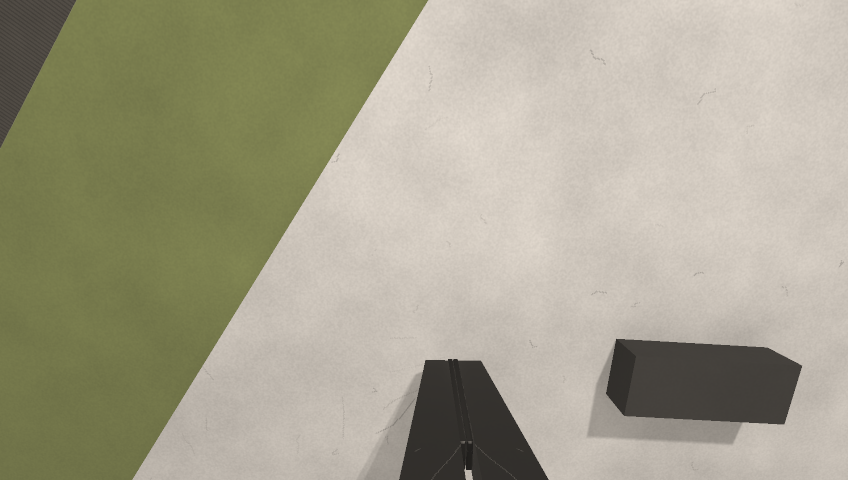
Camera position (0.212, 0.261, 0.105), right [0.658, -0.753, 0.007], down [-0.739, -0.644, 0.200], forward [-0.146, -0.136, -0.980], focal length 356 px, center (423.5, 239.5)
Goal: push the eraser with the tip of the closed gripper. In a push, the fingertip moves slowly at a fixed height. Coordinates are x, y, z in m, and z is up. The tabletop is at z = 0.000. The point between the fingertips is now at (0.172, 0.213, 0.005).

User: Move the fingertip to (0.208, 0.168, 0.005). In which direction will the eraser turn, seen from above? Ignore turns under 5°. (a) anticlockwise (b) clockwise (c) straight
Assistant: c

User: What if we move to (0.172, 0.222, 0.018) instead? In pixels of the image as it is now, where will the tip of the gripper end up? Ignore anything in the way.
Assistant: (432, 375)

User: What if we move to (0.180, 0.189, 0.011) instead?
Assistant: (530, 409)

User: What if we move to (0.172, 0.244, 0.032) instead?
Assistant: (361, 356)
